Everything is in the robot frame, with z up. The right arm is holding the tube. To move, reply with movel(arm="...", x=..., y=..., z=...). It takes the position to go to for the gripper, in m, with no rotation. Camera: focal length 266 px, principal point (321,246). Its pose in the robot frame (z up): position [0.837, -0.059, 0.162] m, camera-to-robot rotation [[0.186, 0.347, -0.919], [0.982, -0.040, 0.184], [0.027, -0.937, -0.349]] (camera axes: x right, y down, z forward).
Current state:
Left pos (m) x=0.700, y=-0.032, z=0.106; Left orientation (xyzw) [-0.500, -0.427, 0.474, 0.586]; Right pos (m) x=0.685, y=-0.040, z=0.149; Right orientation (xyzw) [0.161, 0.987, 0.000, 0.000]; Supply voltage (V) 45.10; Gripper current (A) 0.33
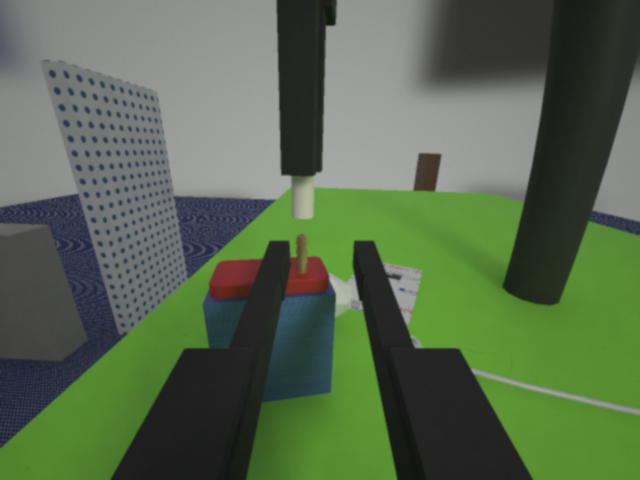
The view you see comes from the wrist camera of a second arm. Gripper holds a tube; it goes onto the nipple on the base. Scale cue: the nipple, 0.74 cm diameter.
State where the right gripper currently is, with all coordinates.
x=0.685, y=-0.040, z=0.149
